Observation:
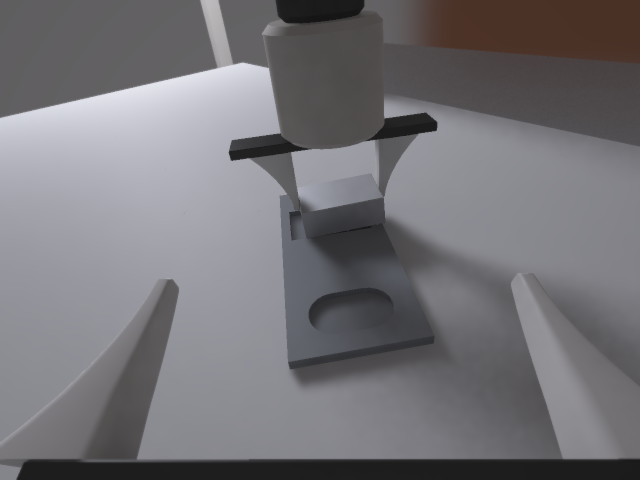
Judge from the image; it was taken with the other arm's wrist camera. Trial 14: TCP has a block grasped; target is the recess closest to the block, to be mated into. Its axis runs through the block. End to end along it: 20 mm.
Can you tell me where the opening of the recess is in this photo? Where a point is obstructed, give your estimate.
[328, 219]
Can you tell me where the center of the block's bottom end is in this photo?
[341, 216]
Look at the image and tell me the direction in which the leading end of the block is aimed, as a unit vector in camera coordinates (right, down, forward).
[0.14, 0.79, 0.59]
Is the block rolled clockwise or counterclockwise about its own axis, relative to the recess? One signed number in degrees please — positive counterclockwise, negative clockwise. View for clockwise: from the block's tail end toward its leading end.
0
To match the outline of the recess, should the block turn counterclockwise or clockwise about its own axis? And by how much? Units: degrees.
0 deg
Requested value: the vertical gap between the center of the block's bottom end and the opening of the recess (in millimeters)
1.8 mm
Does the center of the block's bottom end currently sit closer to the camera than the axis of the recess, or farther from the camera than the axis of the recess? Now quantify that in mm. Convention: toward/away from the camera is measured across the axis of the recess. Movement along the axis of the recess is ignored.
closer, 1.1 mm
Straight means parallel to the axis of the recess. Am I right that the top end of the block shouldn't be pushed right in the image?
No
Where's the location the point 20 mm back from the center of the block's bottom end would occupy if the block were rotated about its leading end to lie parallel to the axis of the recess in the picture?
[339, 191]
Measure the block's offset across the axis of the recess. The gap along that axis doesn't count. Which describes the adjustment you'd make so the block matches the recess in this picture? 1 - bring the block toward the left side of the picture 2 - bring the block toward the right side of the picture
1
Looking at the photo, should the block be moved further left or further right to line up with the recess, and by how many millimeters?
Further left, 9.5 mm
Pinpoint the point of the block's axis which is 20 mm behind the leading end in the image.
[338, 192]
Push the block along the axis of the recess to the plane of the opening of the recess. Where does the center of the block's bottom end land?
[342, 218]
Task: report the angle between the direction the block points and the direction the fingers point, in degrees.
3 deg
